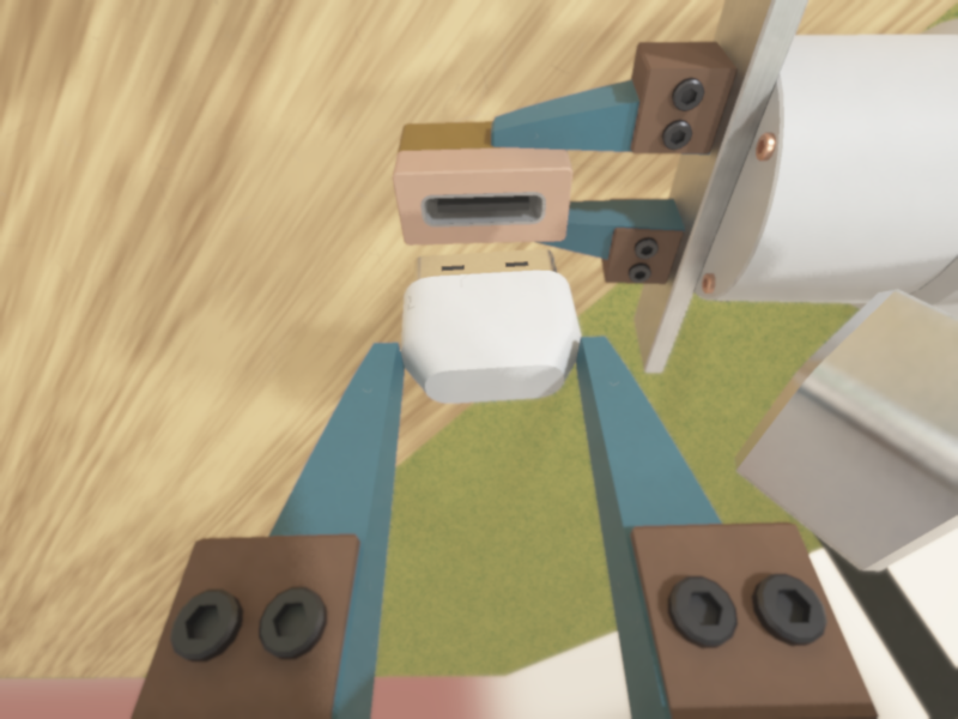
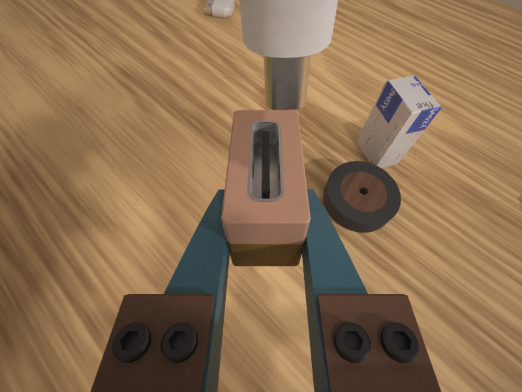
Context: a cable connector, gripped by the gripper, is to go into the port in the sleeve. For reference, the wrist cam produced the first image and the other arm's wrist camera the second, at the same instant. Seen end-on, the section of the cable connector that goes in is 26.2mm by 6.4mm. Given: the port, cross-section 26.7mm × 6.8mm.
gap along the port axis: 23 mm
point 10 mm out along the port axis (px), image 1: (484, 236)
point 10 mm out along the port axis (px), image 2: (265, 124)
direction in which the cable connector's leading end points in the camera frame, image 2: [0.03, 0.58, 0.82]
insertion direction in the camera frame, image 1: [-0.02, -0.75, 0.66]
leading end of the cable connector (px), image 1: (484, 264)
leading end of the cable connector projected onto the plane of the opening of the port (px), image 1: (482, 197)
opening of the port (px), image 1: (483, 209)
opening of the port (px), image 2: (265, 156)
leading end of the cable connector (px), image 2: (282, 64)

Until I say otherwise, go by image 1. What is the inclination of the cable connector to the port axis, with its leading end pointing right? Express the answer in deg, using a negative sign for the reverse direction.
-3

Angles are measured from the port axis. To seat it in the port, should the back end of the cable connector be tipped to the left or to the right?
left
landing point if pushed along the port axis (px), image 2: (278, 155)

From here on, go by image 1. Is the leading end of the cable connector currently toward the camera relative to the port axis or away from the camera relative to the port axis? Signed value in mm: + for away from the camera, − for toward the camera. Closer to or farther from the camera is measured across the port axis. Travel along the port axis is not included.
-3

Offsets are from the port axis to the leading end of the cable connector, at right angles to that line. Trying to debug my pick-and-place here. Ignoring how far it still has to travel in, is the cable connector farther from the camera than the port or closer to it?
Closer

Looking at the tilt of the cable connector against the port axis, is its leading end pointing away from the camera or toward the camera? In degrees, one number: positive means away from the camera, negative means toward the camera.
-2
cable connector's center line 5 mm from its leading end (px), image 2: (283, 36)

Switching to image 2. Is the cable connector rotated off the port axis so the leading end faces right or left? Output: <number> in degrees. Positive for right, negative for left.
+2

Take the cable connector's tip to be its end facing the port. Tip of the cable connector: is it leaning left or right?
Right.
